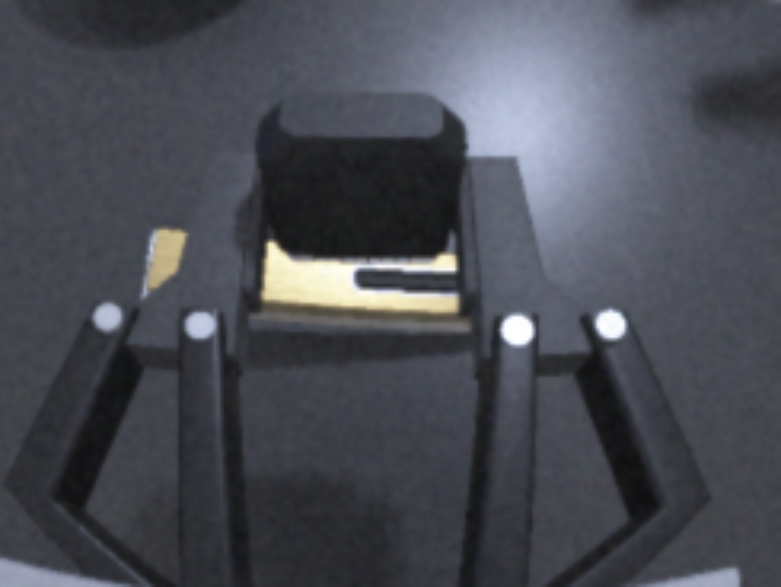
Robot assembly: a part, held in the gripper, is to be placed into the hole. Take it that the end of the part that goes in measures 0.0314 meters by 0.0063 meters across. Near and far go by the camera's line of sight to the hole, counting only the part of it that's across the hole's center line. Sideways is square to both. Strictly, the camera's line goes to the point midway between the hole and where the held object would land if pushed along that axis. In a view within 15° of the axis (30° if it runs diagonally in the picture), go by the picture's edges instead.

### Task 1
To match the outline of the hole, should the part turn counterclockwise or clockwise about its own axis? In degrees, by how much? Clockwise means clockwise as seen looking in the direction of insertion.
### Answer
0.0°
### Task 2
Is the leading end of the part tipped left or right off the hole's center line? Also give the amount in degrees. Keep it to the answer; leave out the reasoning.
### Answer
Right, 9.8°
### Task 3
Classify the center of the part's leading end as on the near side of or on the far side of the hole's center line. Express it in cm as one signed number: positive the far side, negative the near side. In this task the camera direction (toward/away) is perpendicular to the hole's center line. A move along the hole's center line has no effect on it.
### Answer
-1.7
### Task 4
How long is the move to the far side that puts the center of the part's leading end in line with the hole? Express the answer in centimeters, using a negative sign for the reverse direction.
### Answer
+1.7
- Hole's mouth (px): (411, 281)
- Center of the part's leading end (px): (361, 251)
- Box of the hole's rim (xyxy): [351, 265, 470, 295]
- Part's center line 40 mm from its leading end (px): (361, 132)
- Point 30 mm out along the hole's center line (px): (437, 238)
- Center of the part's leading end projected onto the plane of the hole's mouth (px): (339, 311)
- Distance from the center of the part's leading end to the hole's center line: 2.1 cm
